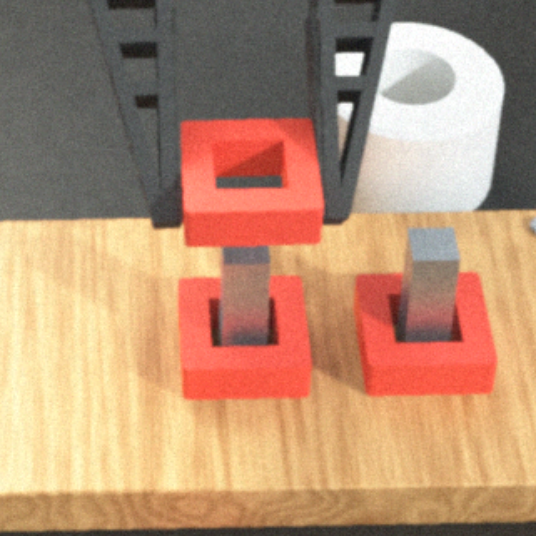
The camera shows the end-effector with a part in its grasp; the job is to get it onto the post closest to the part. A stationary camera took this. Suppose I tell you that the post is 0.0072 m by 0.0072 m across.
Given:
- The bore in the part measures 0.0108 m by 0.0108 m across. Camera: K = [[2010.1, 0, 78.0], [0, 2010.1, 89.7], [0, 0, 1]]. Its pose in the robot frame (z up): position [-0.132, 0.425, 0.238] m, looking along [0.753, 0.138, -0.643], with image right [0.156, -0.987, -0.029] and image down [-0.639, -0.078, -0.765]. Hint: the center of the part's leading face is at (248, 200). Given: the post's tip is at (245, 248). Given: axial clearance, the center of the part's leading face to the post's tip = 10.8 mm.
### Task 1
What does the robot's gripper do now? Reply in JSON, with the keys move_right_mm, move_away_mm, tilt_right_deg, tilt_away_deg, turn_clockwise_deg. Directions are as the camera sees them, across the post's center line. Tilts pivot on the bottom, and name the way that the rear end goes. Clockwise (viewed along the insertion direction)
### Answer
{"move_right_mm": -0.2, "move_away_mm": 0.7, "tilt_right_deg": 0, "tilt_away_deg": 0, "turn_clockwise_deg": 0}
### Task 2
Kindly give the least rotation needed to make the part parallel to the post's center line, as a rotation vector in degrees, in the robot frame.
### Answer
[0, 0, 0]
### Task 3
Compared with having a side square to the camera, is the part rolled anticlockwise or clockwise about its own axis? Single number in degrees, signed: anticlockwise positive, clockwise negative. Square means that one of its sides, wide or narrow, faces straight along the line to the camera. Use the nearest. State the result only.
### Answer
5
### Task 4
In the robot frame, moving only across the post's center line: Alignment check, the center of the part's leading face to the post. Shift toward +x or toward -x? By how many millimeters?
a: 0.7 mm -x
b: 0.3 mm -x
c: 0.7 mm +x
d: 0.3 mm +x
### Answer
c
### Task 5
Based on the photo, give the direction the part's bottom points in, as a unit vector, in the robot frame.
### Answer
[0.00, 0.00, -1.00]
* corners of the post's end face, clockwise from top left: (221, 232), (267, 231), (270, 263), (224, 264)
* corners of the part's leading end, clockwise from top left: (179, 157), (309, 154), (321, 245), (184, 249)
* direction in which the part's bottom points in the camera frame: [0.03, 0.76, 0.64]
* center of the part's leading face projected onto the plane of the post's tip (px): (246, 251)
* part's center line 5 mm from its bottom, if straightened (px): (249, 176)
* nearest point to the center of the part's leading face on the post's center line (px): (247, 197)
